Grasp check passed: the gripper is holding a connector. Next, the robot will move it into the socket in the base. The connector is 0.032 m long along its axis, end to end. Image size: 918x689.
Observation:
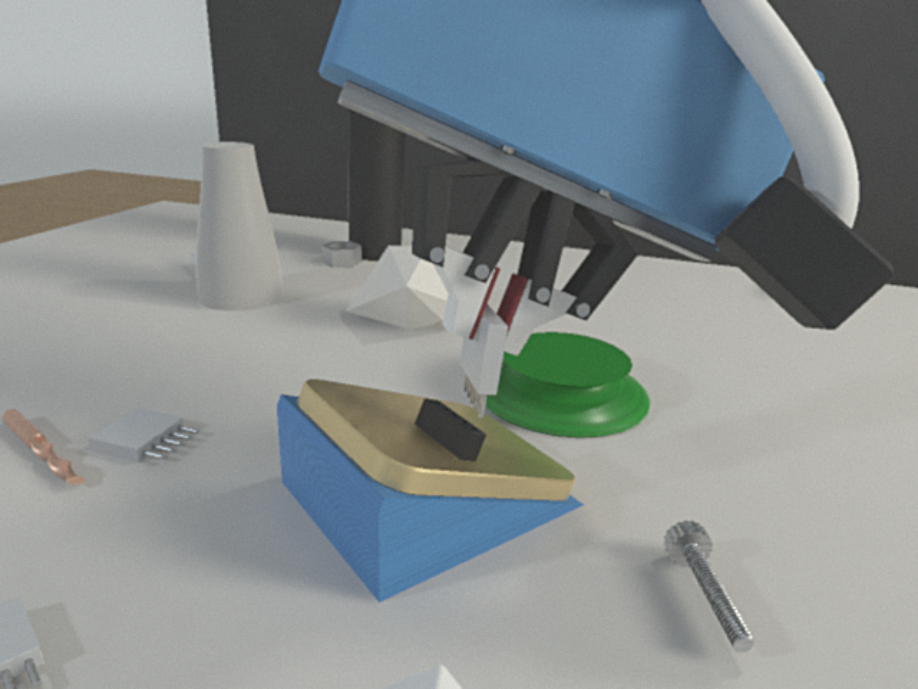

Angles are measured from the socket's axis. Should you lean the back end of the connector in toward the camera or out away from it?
away
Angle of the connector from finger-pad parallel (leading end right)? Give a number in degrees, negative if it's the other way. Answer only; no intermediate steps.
14.8
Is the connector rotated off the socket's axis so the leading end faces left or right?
right
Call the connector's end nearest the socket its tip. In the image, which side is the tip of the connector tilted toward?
Right
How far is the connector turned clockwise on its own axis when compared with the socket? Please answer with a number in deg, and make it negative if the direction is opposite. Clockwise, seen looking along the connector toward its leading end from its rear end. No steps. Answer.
24.0
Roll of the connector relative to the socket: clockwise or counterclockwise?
clockwise
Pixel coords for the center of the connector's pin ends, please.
(472, 403)
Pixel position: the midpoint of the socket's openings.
(454, 415)
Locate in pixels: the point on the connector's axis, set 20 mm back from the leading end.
(481, 347)
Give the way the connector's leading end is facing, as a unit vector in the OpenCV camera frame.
[-0.14, 0.94, 0.32]
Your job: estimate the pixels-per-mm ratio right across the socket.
3.0
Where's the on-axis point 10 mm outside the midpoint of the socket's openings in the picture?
(465, 387)
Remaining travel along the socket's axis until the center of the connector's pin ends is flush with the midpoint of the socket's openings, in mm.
5.5 mm
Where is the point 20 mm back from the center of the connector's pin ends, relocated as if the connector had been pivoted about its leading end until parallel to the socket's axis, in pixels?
(494, 348)
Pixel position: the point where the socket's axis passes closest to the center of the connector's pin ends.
(460, 400)
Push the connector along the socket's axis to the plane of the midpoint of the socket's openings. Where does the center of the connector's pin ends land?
(466, 417)
